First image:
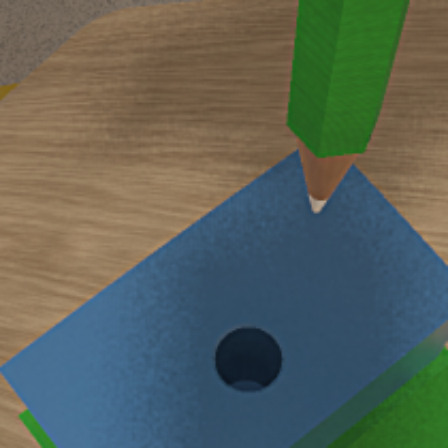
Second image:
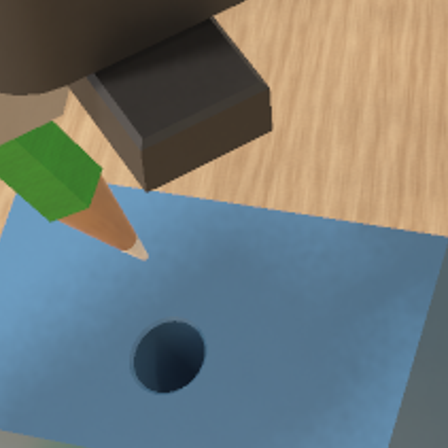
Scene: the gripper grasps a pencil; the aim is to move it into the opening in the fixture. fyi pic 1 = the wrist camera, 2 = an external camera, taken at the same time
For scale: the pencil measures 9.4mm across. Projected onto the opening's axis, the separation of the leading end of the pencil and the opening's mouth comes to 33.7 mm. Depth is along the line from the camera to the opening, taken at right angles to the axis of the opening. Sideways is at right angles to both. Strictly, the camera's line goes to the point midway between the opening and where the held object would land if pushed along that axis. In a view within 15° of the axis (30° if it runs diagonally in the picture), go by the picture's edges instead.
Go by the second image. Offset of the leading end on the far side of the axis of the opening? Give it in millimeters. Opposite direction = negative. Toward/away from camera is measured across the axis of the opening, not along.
-8.7
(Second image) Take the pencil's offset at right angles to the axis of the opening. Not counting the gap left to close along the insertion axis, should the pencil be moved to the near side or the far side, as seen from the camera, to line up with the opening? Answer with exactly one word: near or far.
far
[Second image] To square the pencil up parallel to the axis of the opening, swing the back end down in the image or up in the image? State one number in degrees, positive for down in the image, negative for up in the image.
-1
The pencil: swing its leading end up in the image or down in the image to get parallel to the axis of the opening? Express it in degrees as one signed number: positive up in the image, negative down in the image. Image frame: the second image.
-1
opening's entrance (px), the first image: (248, 358)
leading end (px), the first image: (316, 209)
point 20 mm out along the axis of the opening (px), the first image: (251, 312)
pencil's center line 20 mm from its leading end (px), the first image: (331, 127)
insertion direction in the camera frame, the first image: [0.00, 0.25, 0.97]
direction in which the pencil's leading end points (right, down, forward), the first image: [0.00, 0.23, 0.97]
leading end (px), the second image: (144, 256)
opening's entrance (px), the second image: (167, 355)
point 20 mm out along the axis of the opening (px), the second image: (105, 298)
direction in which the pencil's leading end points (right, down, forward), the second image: [0.30, 0.39, 0.87]
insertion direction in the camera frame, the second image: [0.29, 0.41, 0.87]
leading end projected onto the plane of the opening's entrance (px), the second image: (246, 357)
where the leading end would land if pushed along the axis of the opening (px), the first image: (298, 306)
